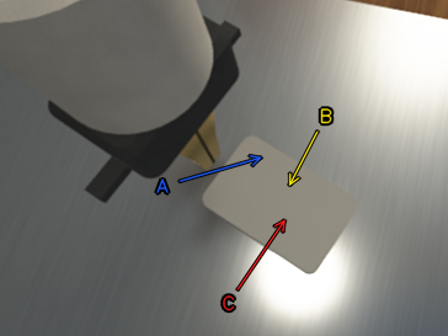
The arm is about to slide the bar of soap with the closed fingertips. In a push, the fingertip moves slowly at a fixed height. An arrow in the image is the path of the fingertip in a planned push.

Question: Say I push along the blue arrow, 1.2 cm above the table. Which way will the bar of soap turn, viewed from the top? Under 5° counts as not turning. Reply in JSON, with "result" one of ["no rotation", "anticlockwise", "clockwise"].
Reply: {"result": "clockwise"}
